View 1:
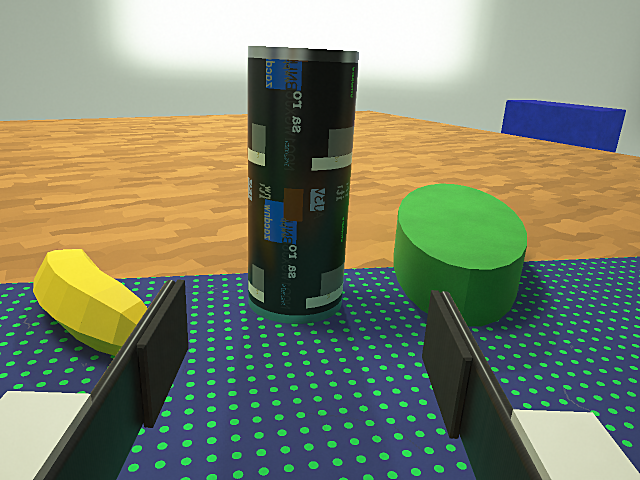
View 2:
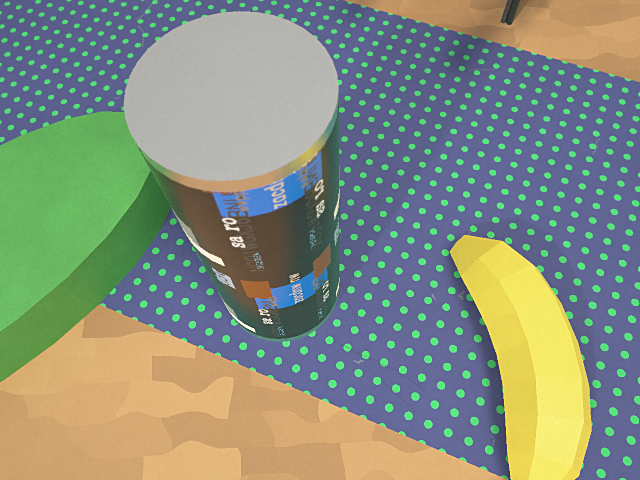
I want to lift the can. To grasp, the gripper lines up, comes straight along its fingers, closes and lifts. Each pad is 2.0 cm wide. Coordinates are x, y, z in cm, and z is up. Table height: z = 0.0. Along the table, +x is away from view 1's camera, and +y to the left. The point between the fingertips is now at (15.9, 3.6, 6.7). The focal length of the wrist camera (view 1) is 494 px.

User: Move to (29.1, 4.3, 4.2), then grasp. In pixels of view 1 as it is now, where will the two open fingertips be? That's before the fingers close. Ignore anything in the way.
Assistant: (239, 232) and (357, 237)

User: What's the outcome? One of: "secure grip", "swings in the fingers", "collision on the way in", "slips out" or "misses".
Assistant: secure grip

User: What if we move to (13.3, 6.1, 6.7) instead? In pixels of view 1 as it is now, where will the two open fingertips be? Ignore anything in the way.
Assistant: (35, 370) and (333, 382)

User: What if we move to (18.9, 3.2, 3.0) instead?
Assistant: (225, 366) and (405, 373)

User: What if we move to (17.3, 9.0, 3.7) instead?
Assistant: (26, 372) and (229, 379)
